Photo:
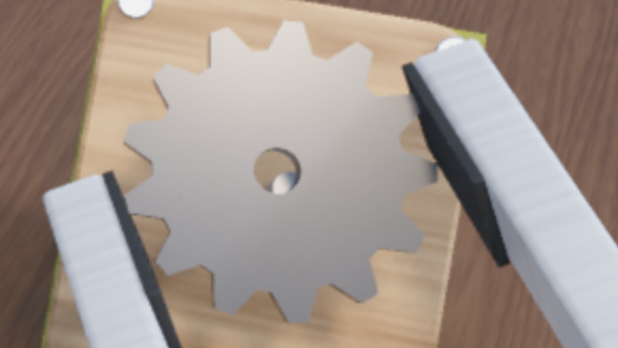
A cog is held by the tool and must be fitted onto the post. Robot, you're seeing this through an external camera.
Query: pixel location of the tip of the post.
(290, 188)
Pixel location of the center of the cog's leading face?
(272, 173)
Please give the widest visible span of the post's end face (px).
34
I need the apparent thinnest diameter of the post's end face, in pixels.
32
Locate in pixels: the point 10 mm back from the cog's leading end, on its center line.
(276, 170)
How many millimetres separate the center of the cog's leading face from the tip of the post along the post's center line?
Hard to tell when looking along the axis: probably 0 to 37 mm. A side view would help.
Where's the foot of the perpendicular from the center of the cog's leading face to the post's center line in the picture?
(292, 187)
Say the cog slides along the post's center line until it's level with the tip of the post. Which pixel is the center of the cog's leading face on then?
(271, 174)
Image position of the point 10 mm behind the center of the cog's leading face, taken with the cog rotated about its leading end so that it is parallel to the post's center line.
(274, 171)
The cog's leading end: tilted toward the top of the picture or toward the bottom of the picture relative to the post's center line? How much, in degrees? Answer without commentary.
1° down
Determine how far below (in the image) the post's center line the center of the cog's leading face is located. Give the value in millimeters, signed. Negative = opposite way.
-2
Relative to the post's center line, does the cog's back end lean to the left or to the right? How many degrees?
2° right
